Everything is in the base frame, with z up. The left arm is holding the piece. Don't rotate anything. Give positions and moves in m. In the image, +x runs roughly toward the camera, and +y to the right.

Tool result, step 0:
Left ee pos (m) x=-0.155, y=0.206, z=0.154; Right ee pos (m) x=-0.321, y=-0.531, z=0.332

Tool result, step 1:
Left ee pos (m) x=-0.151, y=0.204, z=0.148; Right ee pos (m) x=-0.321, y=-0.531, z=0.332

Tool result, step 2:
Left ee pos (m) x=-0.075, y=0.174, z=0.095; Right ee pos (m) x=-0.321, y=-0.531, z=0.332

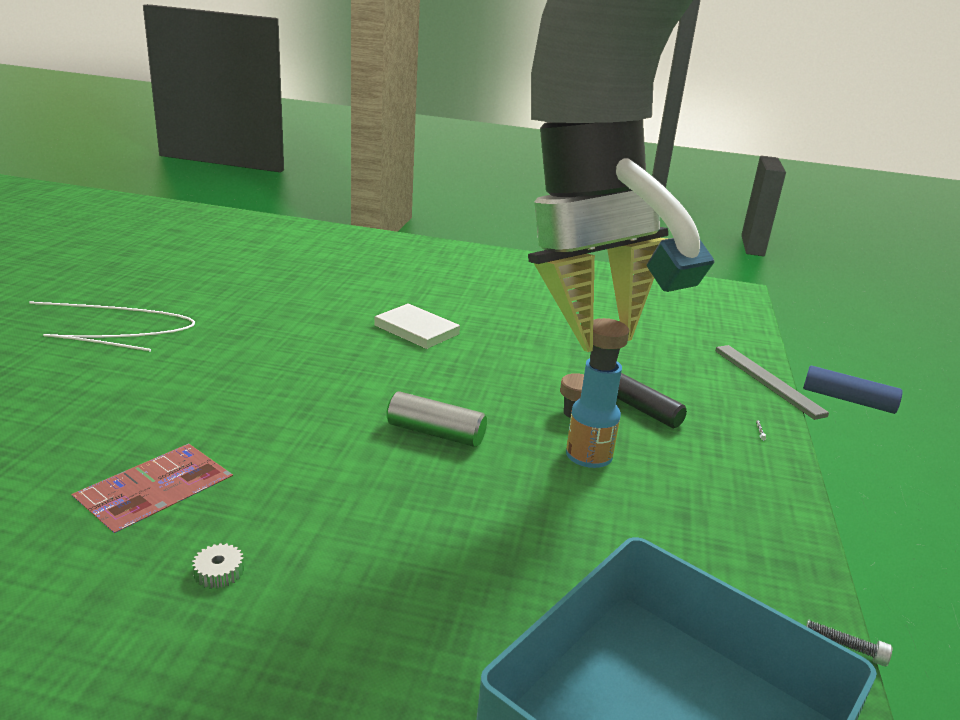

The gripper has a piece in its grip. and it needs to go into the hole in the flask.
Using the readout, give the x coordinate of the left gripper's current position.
-0.075 m
